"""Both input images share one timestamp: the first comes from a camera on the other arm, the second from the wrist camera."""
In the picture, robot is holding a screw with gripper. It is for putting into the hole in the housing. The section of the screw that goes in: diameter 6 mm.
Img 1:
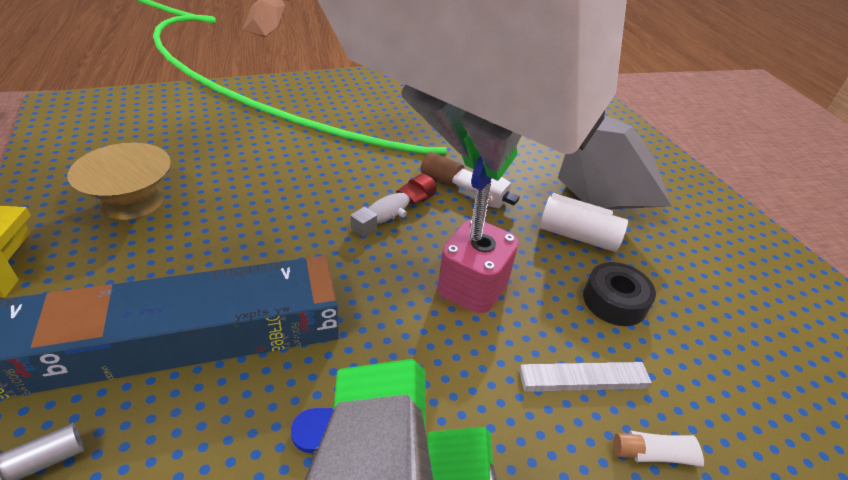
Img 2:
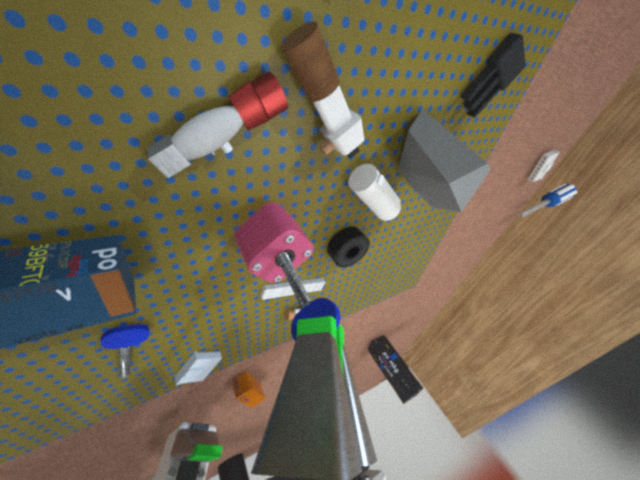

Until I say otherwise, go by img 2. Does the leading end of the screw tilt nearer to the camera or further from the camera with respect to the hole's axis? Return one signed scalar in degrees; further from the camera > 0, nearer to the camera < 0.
-1
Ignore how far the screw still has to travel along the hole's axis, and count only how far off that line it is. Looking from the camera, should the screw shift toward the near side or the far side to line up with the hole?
Far side
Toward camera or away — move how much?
5 mm away from the camera.
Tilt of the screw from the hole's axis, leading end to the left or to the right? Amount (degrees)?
Right, 3°
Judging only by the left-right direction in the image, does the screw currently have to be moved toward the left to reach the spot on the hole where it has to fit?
No
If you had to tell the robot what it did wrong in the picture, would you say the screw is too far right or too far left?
I'd say it's too far left.
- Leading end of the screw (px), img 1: (475, 236)
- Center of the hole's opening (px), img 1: (483, 242)
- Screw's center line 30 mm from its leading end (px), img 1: (483, 188)
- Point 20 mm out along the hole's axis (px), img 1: (490, 209)
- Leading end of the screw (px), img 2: (281, 255)
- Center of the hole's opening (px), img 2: (285, 259)
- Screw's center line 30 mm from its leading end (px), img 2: (303, 299)
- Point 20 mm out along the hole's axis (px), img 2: (300, 285)
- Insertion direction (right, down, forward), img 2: [-0.47, -0.63, 0.62]
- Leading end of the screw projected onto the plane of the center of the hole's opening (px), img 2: (281, 255)
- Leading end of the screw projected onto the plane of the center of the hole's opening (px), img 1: (475, 237)
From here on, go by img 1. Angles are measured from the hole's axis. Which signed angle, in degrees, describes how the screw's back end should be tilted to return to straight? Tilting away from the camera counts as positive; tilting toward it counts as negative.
+3°
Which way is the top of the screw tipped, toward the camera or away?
toward
